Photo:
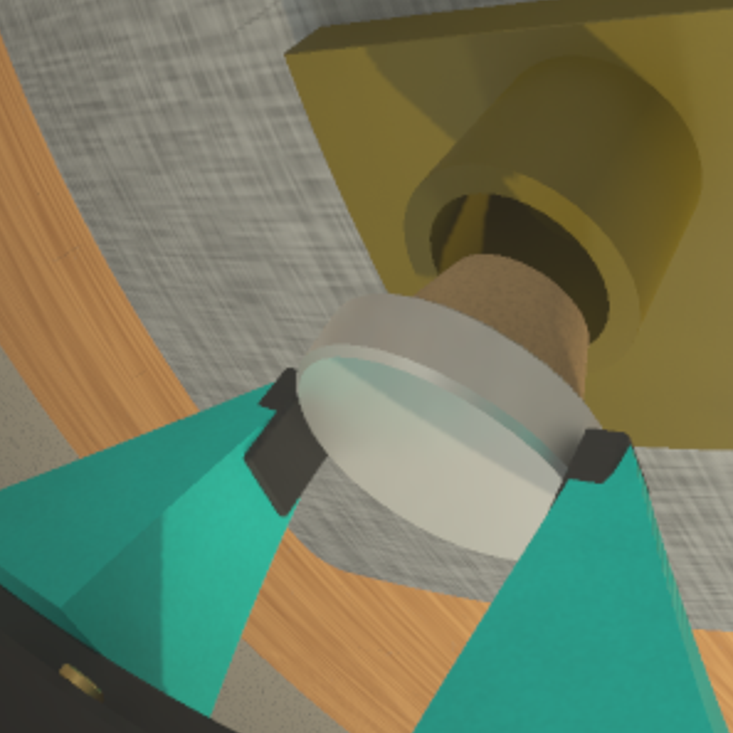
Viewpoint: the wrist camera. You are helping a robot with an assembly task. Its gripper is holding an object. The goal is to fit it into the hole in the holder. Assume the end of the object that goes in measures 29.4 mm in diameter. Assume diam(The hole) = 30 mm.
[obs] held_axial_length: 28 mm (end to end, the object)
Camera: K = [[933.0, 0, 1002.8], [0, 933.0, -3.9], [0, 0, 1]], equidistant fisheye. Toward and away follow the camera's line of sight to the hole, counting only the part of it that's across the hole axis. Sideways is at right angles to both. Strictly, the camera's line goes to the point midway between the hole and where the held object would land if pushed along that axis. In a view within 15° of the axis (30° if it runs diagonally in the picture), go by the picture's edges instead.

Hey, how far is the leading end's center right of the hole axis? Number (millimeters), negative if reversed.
+2.7
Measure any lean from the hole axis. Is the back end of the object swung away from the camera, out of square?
Yes
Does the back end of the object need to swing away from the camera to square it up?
No
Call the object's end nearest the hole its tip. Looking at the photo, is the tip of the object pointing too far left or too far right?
It's pointing too far left.
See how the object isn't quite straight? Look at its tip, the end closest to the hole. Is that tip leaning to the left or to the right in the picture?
Left
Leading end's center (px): [516, 314]
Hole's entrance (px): [516, 278]
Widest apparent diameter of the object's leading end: 157 px
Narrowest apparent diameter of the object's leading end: 90 px
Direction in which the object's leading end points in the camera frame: [0.00, -0.43, 0.90]
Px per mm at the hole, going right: 6.8
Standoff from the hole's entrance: 7.5 mm
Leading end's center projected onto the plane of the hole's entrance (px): [536, 281]
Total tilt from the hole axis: 3.4 degrees
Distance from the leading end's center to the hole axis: 3.4 mm
